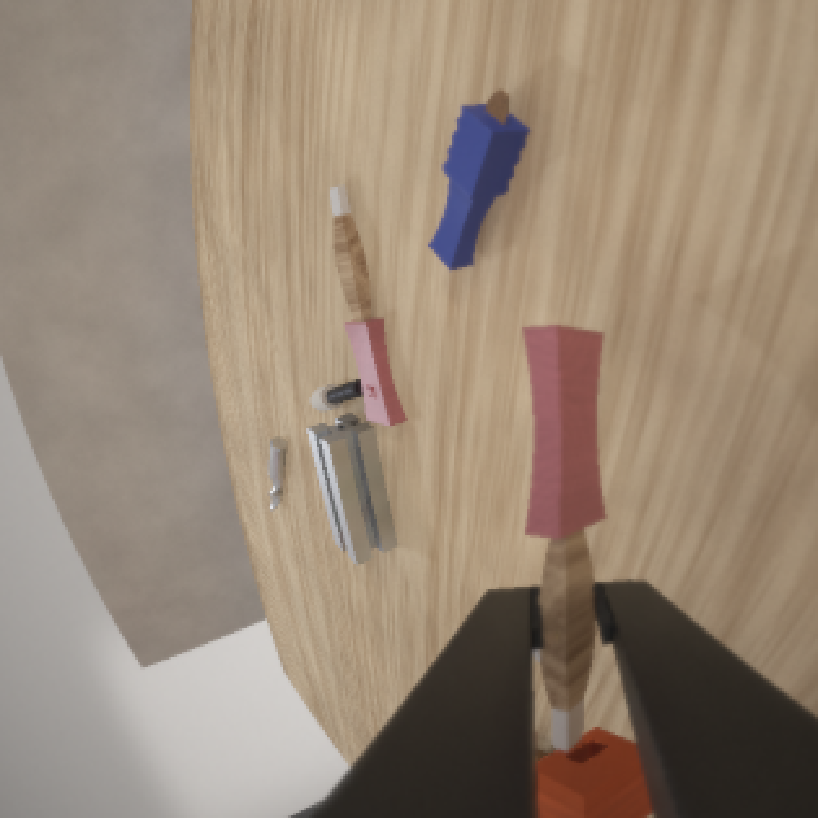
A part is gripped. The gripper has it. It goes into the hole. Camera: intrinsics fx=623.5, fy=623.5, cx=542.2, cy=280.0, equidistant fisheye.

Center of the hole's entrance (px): [586, 750]
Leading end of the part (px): [568, 743]
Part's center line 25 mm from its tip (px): [568, 634]
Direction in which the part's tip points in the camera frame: [0.01, 0.98, -0.18]
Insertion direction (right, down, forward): [0.03, 0.99, -0.11]
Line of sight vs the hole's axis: 53 degrees
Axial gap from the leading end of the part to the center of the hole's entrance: 2 mm
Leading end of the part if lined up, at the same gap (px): [586, 743]
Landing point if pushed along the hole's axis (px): [568, 751]
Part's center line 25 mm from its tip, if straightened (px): [565, 638]
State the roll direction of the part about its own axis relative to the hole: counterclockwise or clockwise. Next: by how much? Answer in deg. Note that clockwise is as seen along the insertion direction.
Hard to tell from this view: somewhere between 3 degrees counterclockwise and 35 degrees counterclockwise. I'd look again from closer, or from another side.
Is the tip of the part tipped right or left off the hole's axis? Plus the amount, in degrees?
1 degree left
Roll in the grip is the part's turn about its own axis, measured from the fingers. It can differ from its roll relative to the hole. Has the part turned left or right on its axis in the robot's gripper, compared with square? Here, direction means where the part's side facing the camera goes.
Left
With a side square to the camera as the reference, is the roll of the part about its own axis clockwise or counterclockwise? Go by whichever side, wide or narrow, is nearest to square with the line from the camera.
Clockwise
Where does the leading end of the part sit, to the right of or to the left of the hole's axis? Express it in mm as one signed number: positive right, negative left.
-4
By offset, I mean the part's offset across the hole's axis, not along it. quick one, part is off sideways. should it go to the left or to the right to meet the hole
to the right
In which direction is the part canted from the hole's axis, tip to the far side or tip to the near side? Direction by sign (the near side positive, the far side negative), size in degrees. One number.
4
